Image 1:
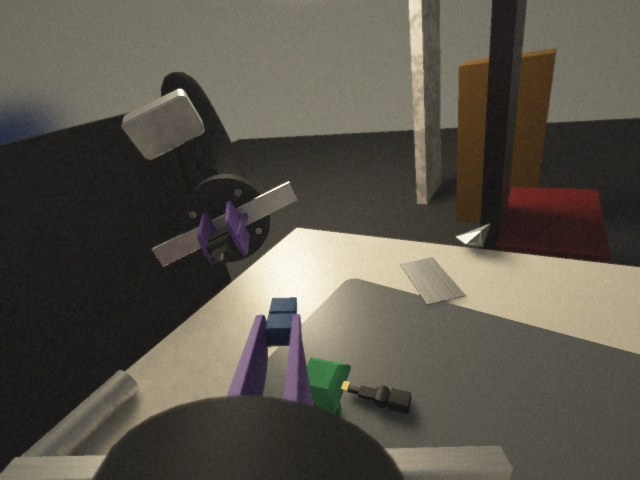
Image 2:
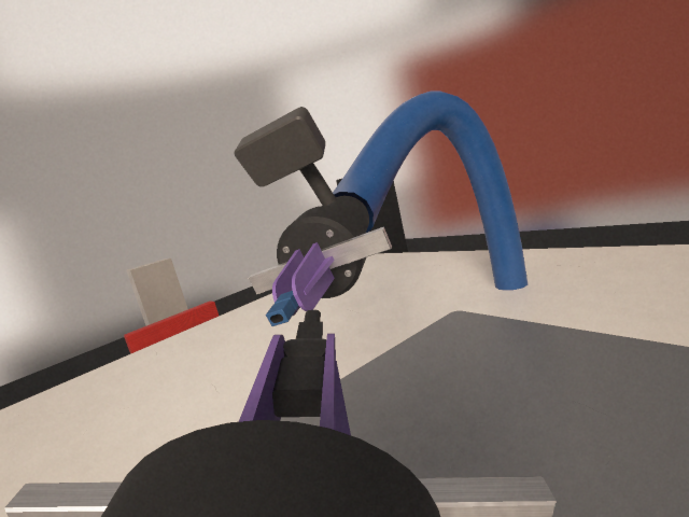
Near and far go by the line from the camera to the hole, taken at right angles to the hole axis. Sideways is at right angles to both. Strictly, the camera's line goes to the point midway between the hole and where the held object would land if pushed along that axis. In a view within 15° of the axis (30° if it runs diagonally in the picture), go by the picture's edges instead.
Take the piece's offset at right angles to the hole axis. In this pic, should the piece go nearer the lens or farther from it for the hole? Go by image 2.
Farther
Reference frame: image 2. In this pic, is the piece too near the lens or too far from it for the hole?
Too near
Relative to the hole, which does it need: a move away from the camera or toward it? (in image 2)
away
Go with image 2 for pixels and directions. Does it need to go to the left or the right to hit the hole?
left
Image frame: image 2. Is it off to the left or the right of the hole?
right
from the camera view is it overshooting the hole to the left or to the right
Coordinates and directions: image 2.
to the right
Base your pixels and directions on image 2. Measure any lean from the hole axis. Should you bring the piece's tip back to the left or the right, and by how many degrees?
The right, 9°
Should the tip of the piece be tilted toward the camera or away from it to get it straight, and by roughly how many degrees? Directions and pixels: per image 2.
Toward the camera, 8°
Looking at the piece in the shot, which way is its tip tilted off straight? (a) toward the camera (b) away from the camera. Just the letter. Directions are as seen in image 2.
b
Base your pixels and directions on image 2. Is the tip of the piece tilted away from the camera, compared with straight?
Yes
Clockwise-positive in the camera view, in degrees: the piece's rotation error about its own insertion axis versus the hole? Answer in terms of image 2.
23°
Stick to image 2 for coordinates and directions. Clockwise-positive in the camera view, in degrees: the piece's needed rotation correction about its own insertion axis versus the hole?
-23°
